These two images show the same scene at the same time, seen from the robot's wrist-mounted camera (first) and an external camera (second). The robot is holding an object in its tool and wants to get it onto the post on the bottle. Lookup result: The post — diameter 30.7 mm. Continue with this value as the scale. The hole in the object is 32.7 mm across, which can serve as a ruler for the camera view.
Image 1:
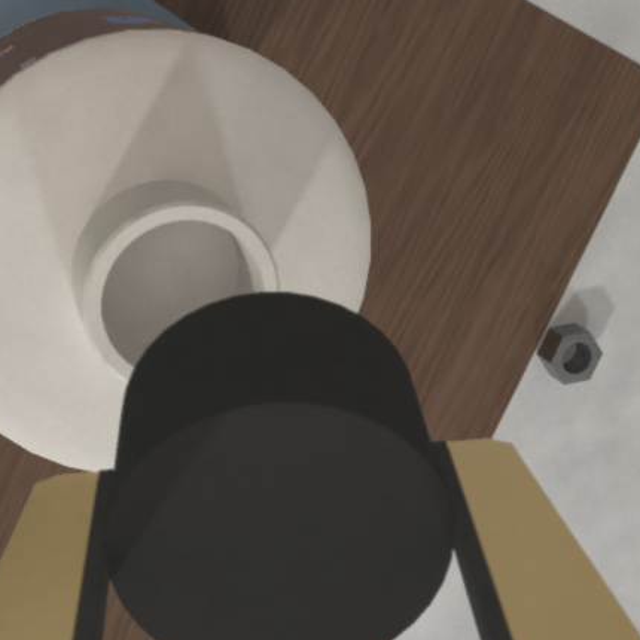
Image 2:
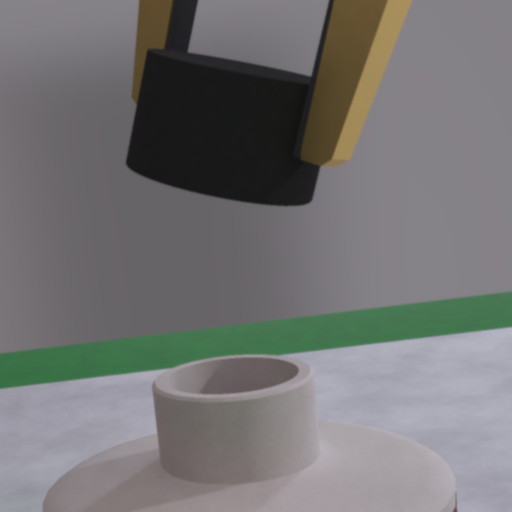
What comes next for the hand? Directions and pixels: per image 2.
Swing the object's rear end 18° to the left and 4° away from the viewer, pivoting on its leading end. Move the object 0.9 mm to the left and 4.0 mm toward the viewer. Then push it straight on.
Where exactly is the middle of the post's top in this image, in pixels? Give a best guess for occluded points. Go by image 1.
(184, 300)
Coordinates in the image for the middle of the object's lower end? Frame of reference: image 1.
(269, 419)
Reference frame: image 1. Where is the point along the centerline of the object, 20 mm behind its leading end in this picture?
(279, 539)
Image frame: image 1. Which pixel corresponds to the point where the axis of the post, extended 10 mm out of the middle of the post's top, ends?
(199, 322)
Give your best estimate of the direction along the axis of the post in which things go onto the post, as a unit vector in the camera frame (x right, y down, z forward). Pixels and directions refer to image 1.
[-0.27, -0.18, 0.95]
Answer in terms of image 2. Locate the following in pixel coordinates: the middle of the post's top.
(231, 374)
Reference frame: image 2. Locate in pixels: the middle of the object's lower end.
(218, 181)
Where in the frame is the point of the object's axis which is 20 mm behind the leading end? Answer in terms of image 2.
(241, 74)
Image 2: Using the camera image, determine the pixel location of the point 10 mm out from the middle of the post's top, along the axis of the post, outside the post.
(226, 324)
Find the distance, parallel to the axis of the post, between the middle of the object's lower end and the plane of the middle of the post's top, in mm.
36.5 mm
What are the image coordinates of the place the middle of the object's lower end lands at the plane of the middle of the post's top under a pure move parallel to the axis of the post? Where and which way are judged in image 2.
(236, 369)
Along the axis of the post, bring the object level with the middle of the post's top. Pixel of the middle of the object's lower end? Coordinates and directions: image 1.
(200, 319)
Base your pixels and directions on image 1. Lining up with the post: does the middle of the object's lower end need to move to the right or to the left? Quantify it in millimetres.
left, 2.5 mm
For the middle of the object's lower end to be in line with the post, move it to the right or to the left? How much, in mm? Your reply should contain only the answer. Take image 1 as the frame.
left, 2.5 mm
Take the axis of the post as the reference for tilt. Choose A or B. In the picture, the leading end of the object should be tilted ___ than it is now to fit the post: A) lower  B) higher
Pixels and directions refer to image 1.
A
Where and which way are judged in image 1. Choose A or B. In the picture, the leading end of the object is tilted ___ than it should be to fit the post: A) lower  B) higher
B
